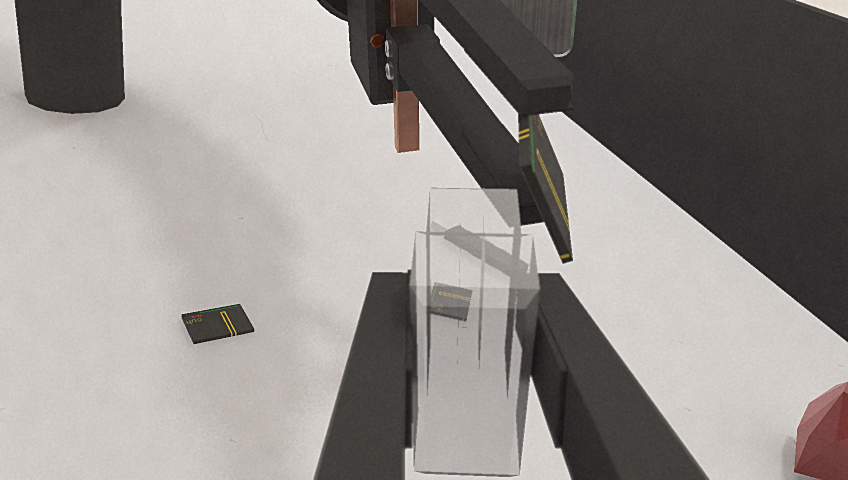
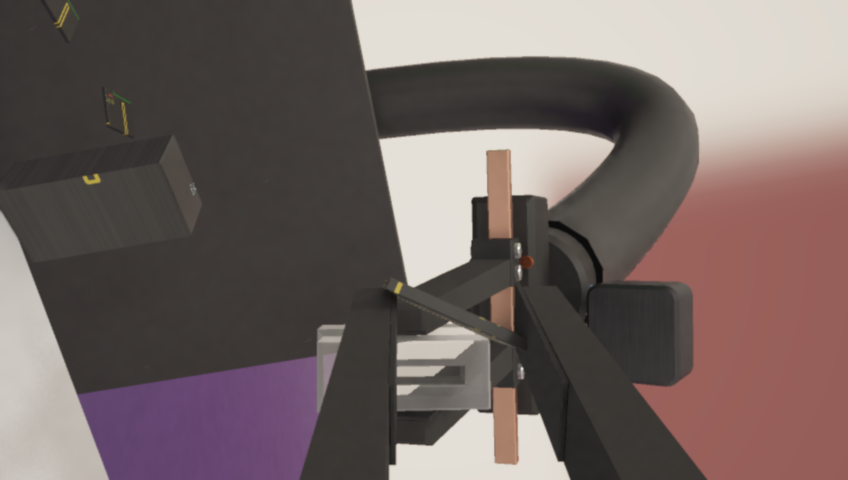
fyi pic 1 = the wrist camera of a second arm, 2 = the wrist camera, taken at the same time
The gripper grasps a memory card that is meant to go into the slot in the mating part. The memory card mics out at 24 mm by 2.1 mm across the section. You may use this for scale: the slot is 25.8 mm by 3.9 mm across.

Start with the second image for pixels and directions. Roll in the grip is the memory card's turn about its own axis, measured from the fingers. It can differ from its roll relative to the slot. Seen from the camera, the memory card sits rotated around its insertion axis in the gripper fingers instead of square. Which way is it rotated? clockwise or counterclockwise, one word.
clockwise
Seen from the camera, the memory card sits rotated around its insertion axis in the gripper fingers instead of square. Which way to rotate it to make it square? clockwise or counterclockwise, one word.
counterclockwise
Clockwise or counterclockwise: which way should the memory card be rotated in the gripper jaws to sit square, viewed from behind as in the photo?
Counterclockwise
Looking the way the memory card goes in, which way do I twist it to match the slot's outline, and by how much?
Counterclockwise, 25°
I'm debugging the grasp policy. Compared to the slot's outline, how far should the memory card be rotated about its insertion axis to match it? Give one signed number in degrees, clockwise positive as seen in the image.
-25°
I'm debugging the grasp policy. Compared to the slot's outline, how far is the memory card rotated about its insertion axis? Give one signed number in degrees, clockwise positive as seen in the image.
25°
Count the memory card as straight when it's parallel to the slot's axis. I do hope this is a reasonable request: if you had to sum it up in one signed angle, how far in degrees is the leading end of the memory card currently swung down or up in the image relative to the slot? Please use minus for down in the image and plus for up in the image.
-2°
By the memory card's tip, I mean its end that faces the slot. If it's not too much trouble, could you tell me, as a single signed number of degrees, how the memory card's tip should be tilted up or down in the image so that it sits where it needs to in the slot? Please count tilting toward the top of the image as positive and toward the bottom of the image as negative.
+2°
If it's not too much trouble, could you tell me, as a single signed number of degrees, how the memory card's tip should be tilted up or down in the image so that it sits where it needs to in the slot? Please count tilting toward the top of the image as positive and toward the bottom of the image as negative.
+2°
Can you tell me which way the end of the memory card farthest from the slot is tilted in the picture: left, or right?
Right
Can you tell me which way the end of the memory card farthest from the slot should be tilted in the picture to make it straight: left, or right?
Left
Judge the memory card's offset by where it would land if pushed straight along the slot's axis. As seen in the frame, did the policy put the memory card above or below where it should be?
Above
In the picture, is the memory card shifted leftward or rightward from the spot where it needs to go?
It's shifted rightward.
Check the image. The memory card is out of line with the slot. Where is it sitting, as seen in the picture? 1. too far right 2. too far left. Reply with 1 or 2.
1
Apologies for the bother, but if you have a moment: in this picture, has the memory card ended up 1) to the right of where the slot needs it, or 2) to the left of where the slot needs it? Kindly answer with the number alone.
1
